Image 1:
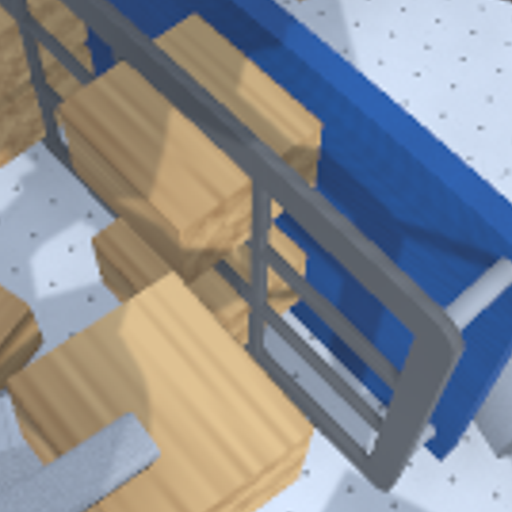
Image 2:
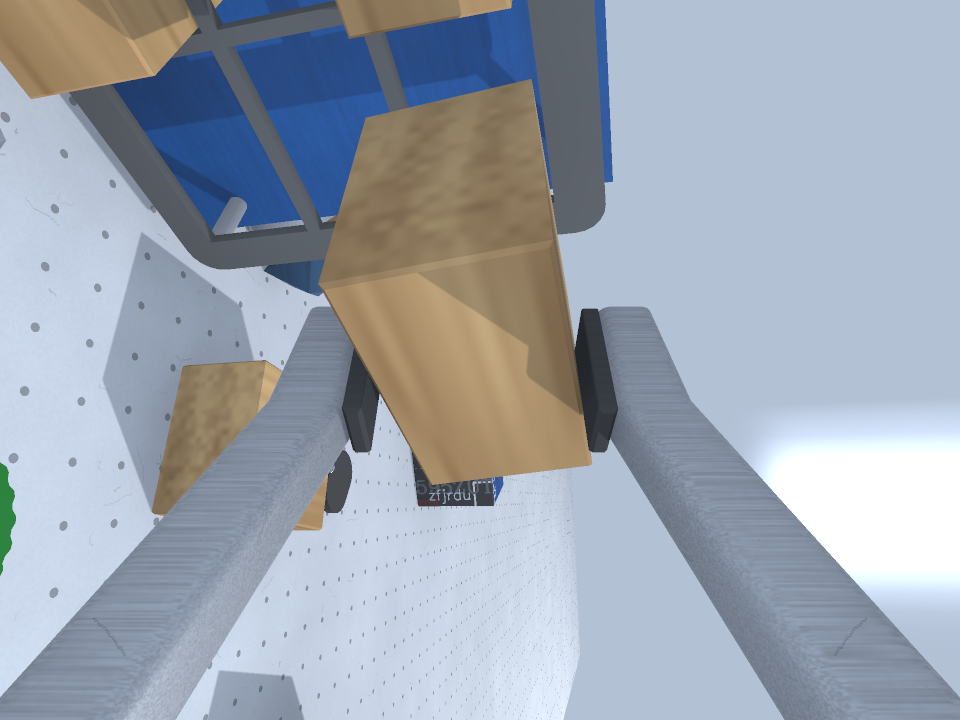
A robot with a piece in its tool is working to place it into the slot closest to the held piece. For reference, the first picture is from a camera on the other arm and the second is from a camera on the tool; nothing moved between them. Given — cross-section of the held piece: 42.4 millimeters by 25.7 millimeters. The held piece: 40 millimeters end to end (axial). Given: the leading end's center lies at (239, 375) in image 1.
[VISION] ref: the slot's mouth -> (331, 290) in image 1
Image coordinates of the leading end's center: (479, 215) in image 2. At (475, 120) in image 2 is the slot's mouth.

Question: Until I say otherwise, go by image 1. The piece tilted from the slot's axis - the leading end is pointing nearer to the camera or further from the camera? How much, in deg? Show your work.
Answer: If it were straight, the piece would be seen about 76° from end-on
It's seen about 71° from end-on
Its tail end leans 76 - 71 = 5° nearer to the camera, so its leading end points further from the camera
So: 5° further
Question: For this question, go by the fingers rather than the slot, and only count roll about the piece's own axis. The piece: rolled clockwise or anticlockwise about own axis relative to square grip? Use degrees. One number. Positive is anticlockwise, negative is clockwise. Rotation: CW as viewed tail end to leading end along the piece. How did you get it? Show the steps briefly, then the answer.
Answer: Across its leading end, its midline runs from (176, 304) to (306, 451)
Square in the fingers, that would run from (178, 294) to (302, 458)
So it's rolled about 13° anticlockwise
So: 13
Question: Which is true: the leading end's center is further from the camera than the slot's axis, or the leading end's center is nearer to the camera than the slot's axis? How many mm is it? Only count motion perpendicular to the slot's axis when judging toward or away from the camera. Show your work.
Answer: Image 1: leading end at (239, 375), slot at (331, 290)
Image 2: leading end at (479, 215), slot at (475, 120)
Let g be the gap along the axis, d the offset away from image 1's camera, and s the offset downward in image 1
s ≈ 1.5 mm
In image 1 it looks 25.0 mm out along the axis: 0.93 g + 0.36 d = 25.0
In image 2 it looks 3.6 mm across the axis (right is positive): -1.0 d + 0.09 s = 3.6
Solving: g = 28.2 mm, d = -3.5 mm
So: 3.5 mm nearer
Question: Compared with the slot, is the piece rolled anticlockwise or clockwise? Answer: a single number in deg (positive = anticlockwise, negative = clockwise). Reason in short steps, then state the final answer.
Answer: Across its leading end, its midline runs from (176, 304) to (306, 451)
Matched to the slot, that would run from (176, 303) to (306, 452)
So it's rolled about 1° anticlockwise
So: 1
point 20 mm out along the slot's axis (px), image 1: (261, 348)
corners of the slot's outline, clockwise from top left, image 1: (262, 189), (415, 335), (396, 385), (260, 251)
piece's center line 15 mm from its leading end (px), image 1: (179, 417)
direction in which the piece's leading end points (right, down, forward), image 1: [0.77, -0.52, 0.36]
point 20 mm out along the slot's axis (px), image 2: (464, 178)
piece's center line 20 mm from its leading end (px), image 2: (478, 289)
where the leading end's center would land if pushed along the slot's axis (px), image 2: (491, 129)
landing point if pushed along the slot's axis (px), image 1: (340, 291)
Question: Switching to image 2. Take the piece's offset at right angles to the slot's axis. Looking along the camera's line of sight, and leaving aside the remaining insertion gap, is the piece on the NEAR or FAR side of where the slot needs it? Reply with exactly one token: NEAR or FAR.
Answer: FAR
